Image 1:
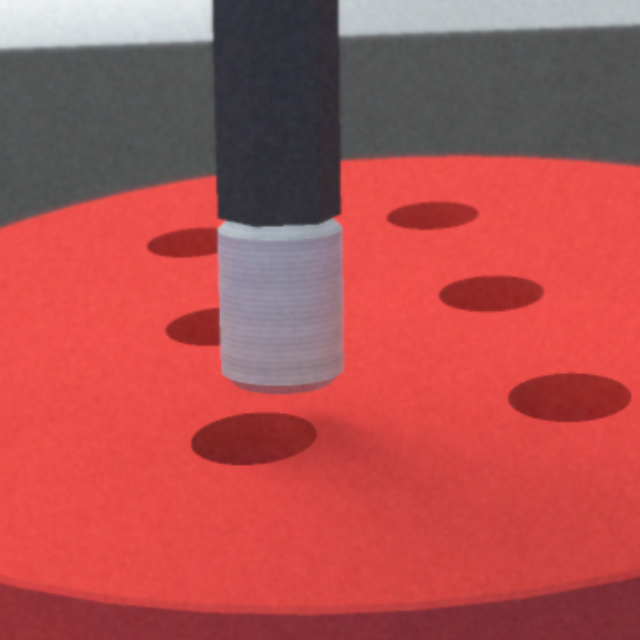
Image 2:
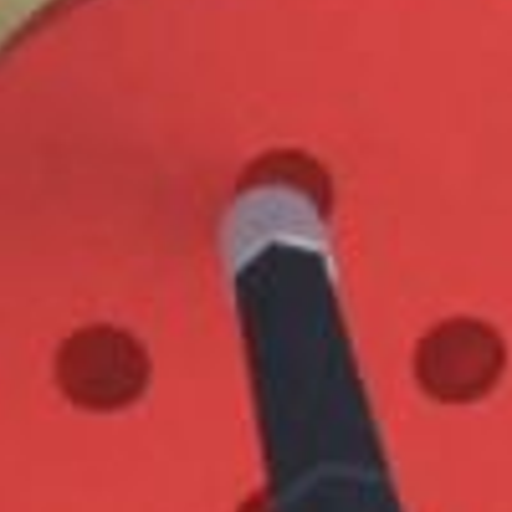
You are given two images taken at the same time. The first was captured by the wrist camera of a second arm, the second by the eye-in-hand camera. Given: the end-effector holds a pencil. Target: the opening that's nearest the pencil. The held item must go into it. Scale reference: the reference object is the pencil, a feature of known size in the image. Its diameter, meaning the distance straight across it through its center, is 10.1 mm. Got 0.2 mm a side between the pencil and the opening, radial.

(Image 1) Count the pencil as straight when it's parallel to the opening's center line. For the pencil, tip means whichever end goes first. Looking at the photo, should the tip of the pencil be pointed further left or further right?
It should be pointed further right.

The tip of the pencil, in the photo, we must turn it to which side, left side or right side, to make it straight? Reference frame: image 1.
right

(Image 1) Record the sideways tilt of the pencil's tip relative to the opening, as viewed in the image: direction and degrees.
Left, 3.5°

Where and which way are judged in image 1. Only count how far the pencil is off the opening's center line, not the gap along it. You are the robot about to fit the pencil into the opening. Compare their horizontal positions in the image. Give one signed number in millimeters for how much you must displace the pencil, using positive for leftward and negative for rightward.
+2.8 mm

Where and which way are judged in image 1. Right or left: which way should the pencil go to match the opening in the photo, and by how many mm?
Left, 2.8 mm

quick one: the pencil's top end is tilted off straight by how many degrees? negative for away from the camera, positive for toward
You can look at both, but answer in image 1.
-7.2°
